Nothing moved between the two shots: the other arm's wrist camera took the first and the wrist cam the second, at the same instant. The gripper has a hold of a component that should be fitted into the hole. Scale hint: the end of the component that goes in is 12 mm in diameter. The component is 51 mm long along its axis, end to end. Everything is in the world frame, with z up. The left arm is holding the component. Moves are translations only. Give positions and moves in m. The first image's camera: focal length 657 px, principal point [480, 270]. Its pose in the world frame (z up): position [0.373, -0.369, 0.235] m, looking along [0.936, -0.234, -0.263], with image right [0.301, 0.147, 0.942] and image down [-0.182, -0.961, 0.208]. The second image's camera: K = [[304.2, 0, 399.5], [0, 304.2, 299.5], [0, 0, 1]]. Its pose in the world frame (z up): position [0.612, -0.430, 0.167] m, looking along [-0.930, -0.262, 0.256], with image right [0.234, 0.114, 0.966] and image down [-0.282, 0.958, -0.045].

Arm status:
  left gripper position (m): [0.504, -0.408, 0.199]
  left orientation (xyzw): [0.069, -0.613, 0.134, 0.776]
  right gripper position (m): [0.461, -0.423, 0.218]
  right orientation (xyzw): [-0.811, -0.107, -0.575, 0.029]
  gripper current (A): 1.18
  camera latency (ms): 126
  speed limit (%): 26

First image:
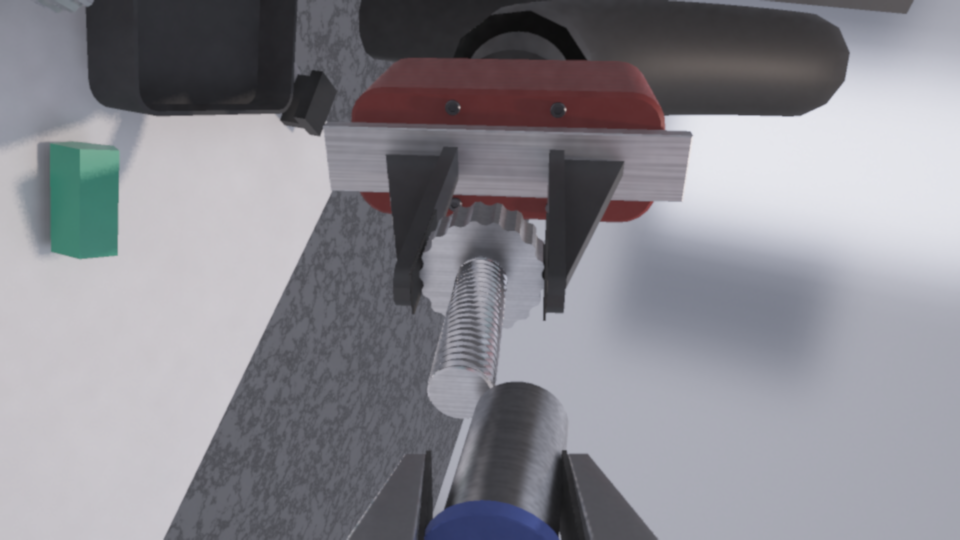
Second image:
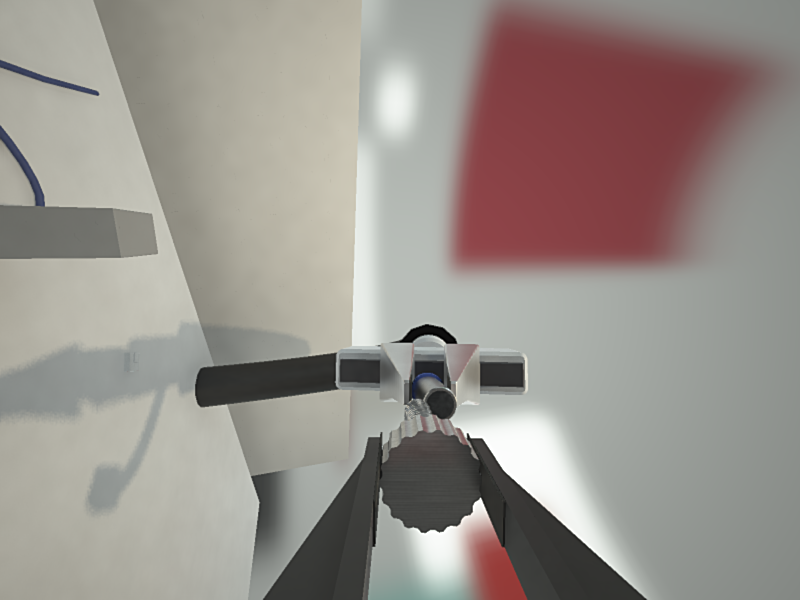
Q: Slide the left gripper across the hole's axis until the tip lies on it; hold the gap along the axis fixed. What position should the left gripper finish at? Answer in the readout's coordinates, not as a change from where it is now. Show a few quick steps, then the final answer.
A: Now at [0.504, -0.408, 0.199]
Move by [0.002, -0.001, 0.011]
x: 0.504 + 0.002 = 0.506
y: -0.408 - 0.001 = -0.409
z: 0.199 + 0.011 = 0.210
=> [0.506, -0.409, 0.210]
